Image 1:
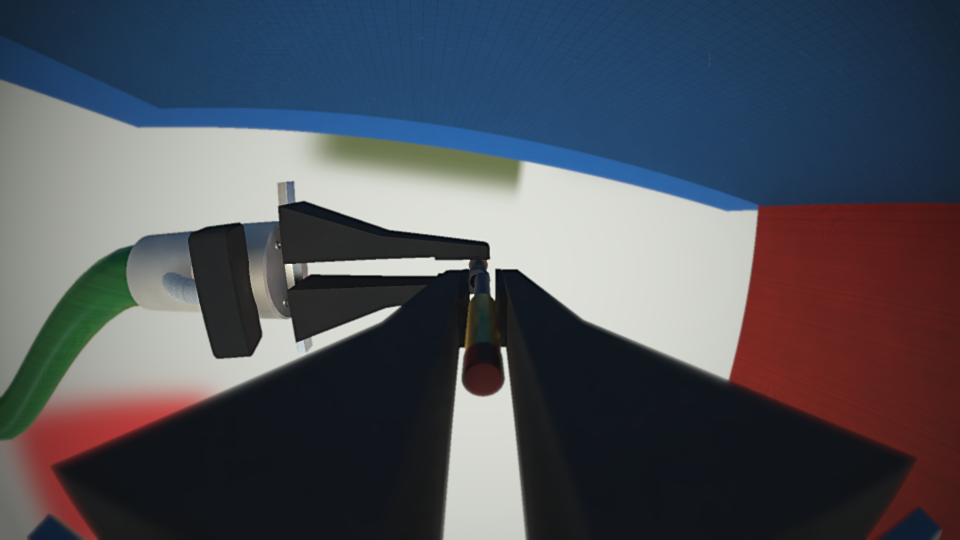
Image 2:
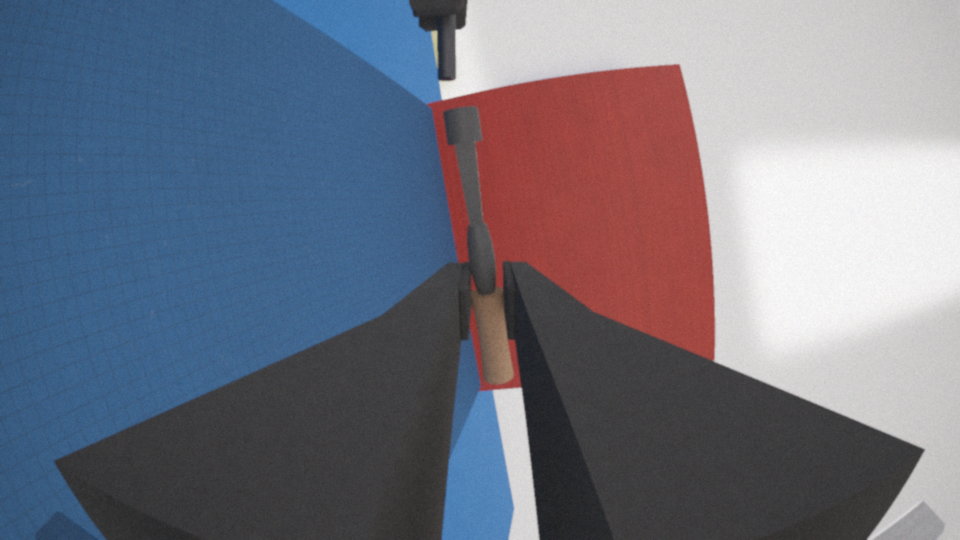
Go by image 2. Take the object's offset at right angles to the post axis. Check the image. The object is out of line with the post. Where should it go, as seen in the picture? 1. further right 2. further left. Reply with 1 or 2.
2
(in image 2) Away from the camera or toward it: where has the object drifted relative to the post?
Toward it
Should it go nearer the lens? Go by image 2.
No
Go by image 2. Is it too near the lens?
Yes
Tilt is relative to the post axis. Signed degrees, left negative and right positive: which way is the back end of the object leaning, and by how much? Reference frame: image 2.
+7°
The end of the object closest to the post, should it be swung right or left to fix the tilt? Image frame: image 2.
It should be swung right.
